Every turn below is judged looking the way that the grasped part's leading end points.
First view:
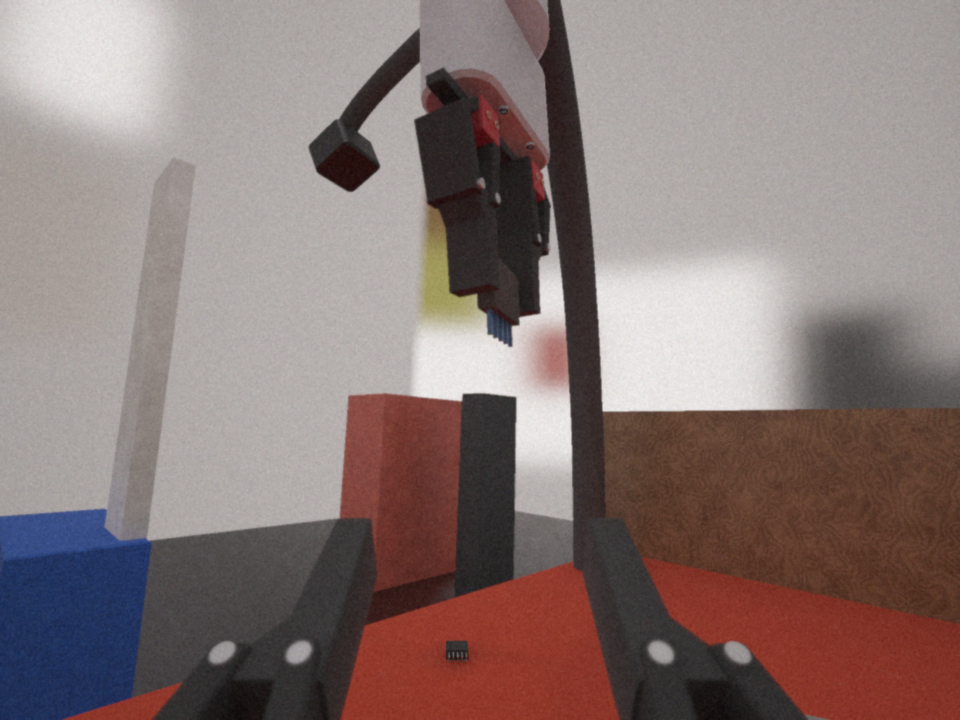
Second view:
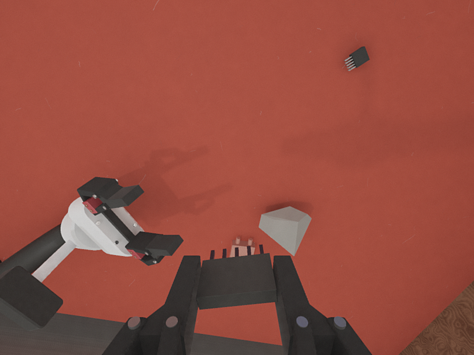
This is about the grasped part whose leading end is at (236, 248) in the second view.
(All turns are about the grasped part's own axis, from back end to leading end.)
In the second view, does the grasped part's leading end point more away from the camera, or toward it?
Away
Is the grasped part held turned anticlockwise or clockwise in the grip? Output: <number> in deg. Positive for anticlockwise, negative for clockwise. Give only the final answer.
8
